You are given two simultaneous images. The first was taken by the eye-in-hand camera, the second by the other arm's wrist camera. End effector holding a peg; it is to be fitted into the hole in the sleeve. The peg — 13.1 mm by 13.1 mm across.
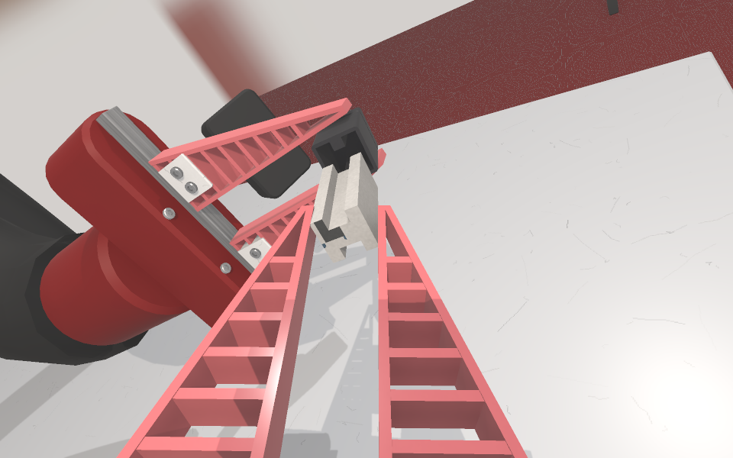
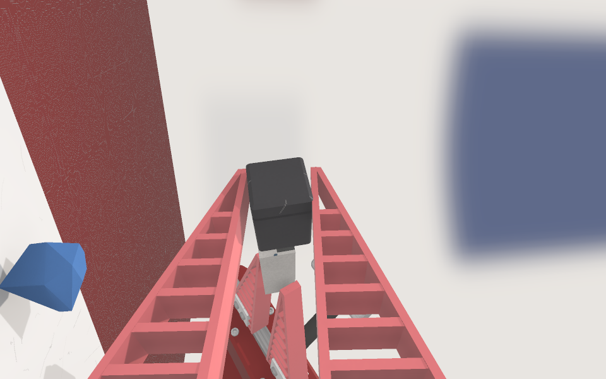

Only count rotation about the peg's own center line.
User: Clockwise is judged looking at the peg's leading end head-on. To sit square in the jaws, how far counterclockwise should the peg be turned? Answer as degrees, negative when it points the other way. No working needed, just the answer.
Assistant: 24
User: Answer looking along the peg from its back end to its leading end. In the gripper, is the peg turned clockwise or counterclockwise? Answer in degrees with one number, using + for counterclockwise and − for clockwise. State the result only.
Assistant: 24
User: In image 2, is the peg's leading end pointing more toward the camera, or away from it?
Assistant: toward
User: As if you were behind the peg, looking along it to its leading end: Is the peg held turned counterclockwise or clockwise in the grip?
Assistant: counterclockwise
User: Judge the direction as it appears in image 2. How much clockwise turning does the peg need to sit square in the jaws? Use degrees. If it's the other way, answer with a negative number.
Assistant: -24
